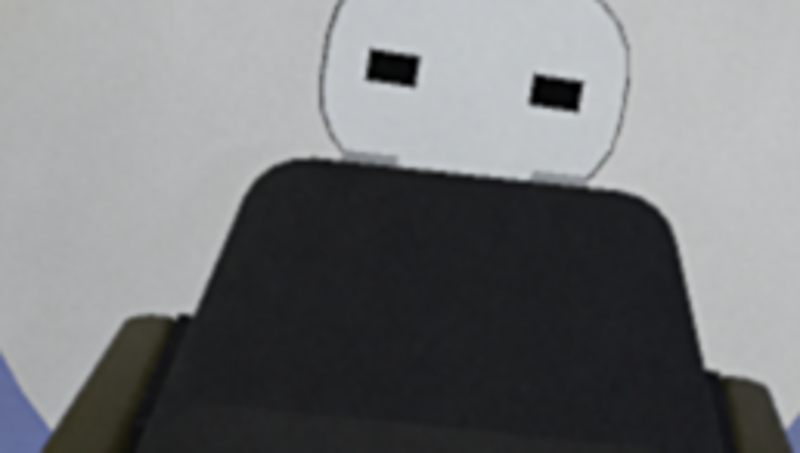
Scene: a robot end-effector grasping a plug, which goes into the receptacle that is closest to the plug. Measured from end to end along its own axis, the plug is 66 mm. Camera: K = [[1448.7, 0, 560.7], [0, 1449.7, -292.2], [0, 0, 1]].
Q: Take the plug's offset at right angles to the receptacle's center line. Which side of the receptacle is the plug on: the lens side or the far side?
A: the far side
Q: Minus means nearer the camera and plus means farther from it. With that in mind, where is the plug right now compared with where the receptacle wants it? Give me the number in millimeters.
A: +1.4 mm
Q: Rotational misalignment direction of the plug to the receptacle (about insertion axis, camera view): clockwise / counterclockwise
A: counterclockwise
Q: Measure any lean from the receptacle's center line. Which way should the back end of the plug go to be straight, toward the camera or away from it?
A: Away from the camera, by 2°.
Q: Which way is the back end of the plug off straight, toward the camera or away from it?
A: Toward the camera, by 2°.
